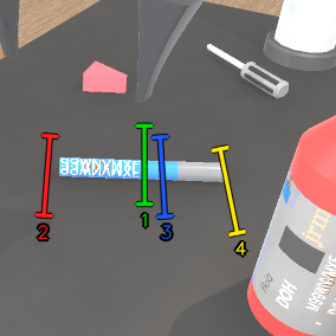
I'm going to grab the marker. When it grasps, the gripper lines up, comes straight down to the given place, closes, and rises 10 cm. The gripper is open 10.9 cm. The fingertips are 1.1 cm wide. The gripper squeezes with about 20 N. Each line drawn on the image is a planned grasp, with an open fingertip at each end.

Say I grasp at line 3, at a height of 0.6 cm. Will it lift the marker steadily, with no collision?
Yes
